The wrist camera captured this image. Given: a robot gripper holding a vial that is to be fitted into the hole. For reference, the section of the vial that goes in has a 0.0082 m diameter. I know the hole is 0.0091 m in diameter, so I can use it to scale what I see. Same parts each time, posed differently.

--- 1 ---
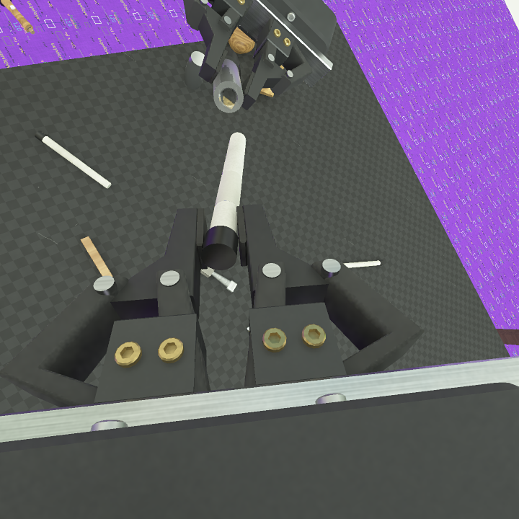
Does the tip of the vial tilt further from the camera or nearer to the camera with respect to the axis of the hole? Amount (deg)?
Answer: Further, 7°
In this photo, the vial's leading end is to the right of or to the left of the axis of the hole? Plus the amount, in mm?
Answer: Right, 2.3 mm
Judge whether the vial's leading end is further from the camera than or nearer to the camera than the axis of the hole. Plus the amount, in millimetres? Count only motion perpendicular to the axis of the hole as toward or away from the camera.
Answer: Further, 10.3 mm

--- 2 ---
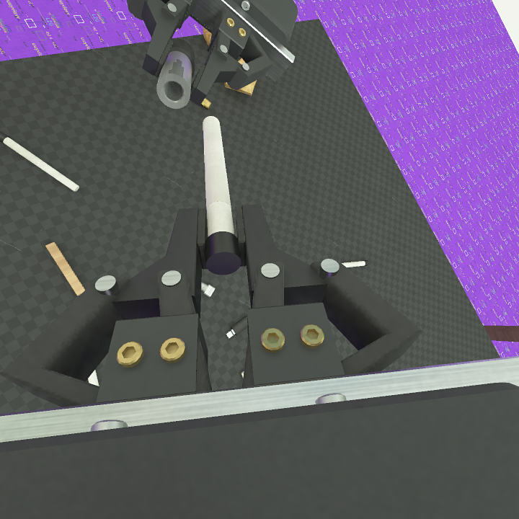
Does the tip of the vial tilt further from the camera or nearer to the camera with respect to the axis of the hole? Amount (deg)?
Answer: 0°
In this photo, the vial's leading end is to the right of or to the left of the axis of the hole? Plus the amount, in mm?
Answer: Right, 19.0 mm
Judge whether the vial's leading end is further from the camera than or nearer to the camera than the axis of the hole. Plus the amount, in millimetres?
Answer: Further, 4.4 mm
